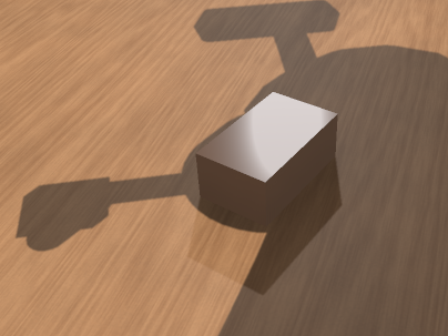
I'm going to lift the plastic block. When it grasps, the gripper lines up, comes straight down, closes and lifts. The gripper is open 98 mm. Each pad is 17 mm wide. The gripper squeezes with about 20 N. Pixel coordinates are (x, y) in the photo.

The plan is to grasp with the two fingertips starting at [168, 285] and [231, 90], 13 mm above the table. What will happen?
A finger catches its edge, and pushes it aside.
